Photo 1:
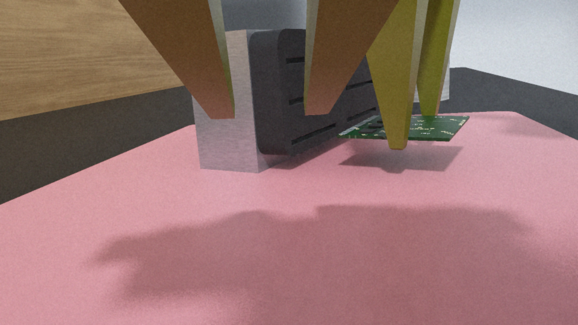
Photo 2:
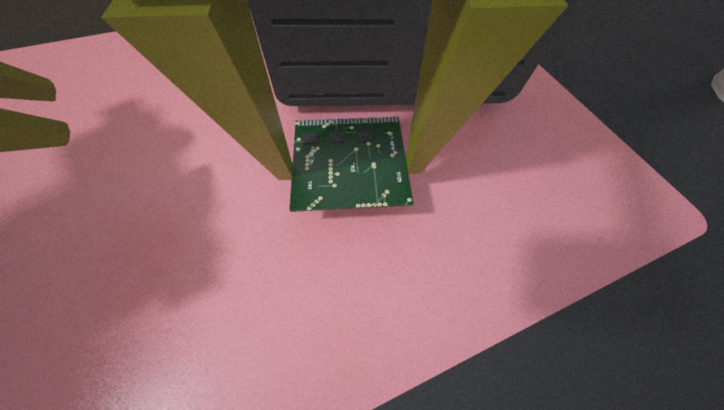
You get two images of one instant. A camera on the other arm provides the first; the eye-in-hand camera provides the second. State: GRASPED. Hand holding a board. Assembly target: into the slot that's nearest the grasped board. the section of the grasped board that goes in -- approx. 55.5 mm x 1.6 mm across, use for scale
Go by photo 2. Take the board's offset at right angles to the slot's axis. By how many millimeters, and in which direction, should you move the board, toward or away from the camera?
4 mm away from the camera
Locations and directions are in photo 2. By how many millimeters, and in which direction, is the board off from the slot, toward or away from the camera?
4 mm toward the camera
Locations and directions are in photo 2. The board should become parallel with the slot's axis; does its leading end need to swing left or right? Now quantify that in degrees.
0°
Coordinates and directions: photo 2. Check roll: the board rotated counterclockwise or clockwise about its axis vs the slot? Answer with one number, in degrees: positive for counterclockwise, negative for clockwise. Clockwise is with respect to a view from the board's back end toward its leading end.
2
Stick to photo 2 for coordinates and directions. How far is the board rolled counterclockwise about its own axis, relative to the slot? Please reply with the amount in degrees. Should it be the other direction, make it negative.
2
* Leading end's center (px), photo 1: (356,125)
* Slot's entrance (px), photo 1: (316,133)
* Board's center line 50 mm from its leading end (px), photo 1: (451,127)
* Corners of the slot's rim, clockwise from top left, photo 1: (291,140), (336,122), (336,127), (292,145)
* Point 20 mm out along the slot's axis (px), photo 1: (349,134)
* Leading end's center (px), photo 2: (347,119)
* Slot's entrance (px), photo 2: (337,96)
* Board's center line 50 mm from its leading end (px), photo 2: (351,199)
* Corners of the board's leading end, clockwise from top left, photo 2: (296,120), (397,116), (396,118), (297,122)
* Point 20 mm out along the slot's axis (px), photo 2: (338,121)
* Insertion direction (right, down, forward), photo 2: [-0.06, -0.88, 0.47]
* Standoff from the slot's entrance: 23 mm
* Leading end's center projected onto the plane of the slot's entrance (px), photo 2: (346,90)
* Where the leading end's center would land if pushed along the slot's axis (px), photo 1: (319,124)
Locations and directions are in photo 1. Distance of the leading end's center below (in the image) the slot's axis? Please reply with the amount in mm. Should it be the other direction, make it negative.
-5
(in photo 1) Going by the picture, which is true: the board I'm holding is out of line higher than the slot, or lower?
higher
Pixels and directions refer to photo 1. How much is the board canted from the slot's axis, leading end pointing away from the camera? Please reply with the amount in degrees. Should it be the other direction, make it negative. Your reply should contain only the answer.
0
